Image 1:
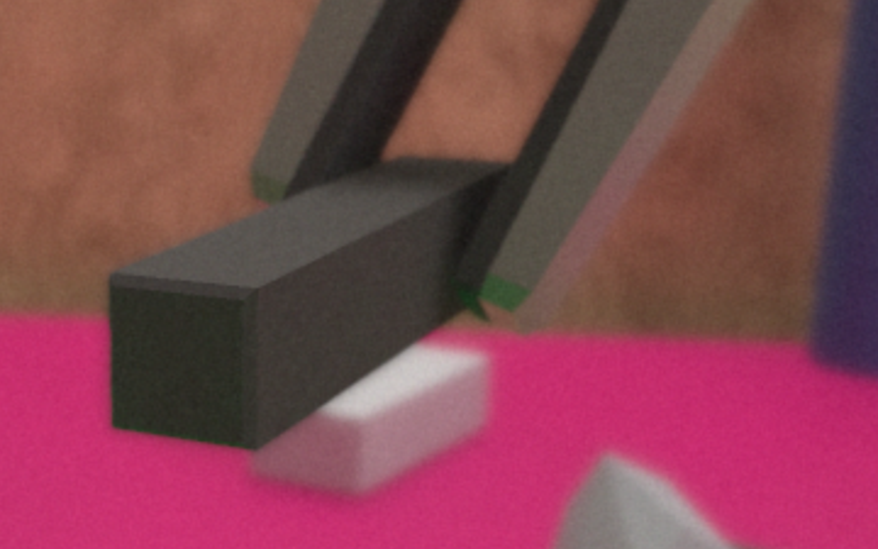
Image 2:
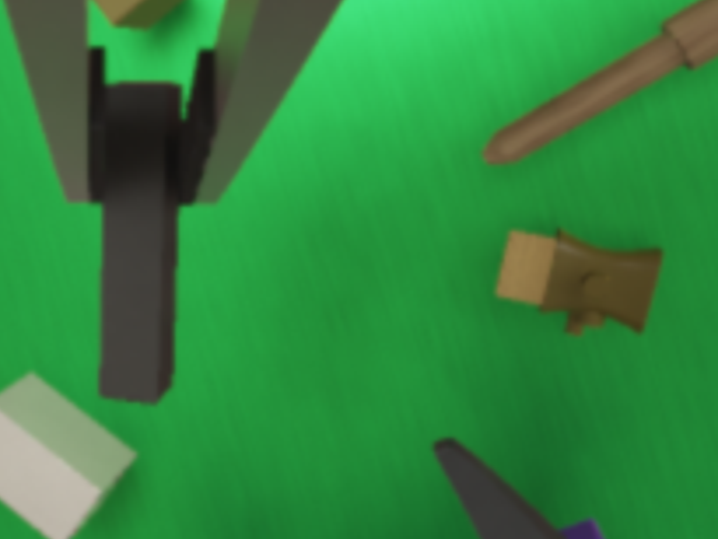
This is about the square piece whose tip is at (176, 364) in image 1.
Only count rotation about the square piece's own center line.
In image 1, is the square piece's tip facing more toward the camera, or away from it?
Toward

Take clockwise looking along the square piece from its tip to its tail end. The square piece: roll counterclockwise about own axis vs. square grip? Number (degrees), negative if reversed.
19
